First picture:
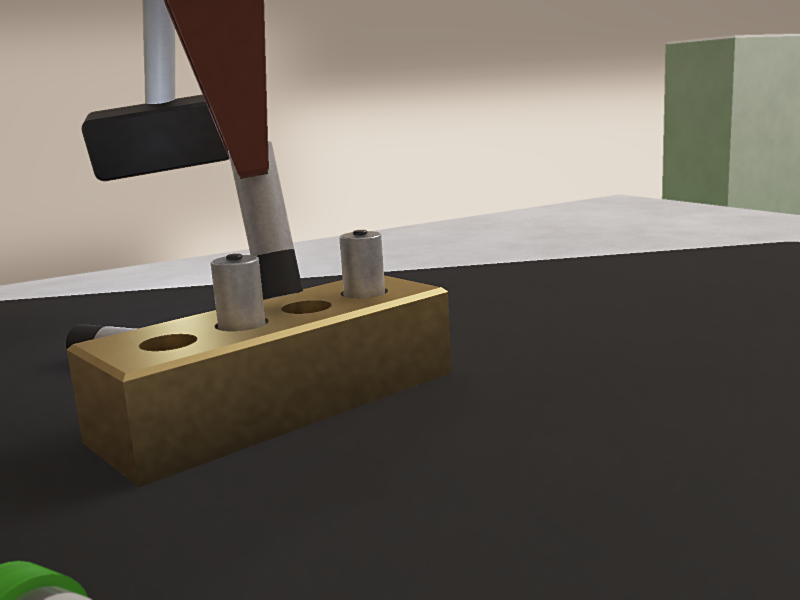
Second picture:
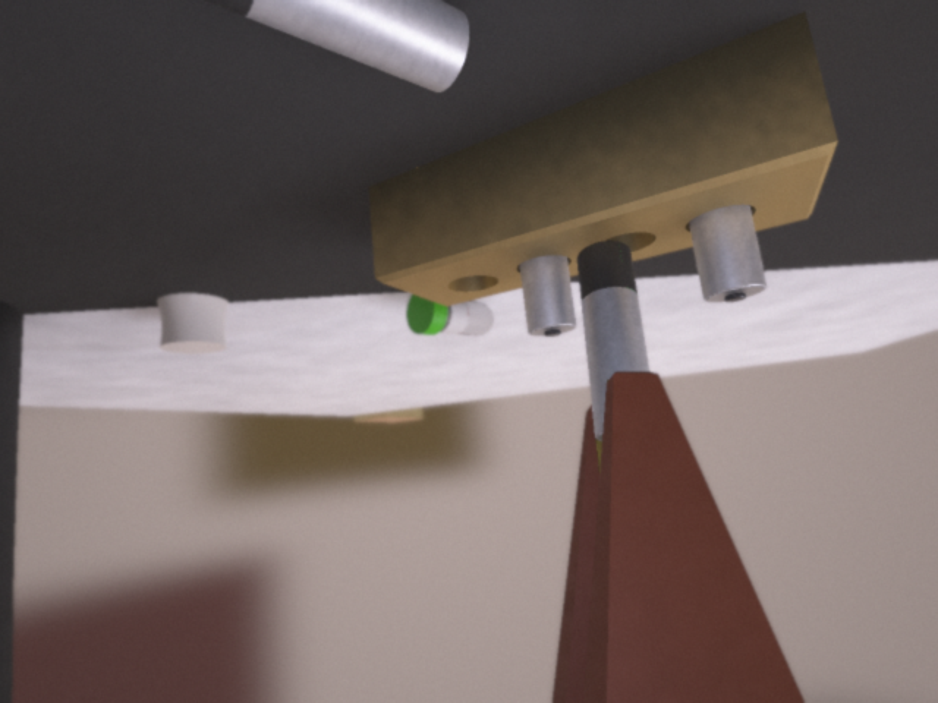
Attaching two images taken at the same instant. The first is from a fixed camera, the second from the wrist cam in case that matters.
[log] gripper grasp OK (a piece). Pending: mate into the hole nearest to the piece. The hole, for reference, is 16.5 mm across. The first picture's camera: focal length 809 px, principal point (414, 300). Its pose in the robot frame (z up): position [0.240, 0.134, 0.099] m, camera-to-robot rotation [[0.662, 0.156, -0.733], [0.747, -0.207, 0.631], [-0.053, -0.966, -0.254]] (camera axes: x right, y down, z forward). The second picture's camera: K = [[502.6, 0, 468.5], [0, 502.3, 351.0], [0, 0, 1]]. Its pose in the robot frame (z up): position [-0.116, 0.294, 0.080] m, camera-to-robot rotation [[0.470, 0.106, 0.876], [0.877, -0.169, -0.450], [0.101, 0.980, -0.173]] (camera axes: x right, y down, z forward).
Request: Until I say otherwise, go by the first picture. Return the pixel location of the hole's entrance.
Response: (306, 306)
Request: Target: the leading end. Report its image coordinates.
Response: (281, 296)
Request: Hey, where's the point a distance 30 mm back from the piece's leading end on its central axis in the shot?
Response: (262, 206)
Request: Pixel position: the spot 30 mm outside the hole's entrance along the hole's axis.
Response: (298, 215)
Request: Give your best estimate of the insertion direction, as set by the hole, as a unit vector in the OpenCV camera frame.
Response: [0.05, 0.97, 0.25]
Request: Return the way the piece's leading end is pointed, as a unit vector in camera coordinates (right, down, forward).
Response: [0.20, 0.98, 0.04]
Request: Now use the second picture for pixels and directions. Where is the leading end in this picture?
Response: (603, 255)
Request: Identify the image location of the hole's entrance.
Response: (624, 244)
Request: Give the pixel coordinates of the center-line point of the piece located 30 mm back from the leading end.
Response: (616, 356)
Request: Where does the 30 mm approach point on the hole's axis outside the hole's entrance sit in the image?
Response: (642, 349)
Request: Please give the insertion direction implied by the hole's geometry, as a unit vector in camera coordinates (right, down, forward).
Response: [-0.10, -0.98, 0.17]
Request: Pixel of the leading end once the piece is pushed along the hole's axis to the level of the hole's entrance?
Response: (601, 242)
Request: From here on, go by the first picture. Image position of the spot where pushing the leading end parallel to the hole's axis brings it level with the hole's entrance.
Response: (282, 307)
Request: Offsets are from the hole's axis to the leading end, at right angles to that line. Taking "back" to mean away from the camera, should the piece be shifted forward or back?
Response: forward
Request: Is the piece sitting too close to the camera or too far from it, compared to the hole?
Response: Too far
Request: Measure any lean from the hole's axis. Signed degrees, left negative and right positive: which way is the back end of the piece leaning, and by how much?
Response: -7°
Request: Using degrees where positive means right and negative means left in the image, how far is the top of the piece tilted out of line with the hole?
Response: -7°
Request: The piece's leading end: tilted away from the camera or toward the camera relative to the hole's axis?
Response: toward
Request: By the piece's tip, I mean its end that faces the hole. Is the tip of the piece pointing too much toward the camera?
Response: Yes
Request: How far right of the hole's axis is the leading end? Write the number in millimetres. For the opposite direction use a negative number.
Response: -8
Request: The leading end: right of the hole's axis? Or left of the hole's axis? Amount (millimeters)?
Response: left, 8 mm
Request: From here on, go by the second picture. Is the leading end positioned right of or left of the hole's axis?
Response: left
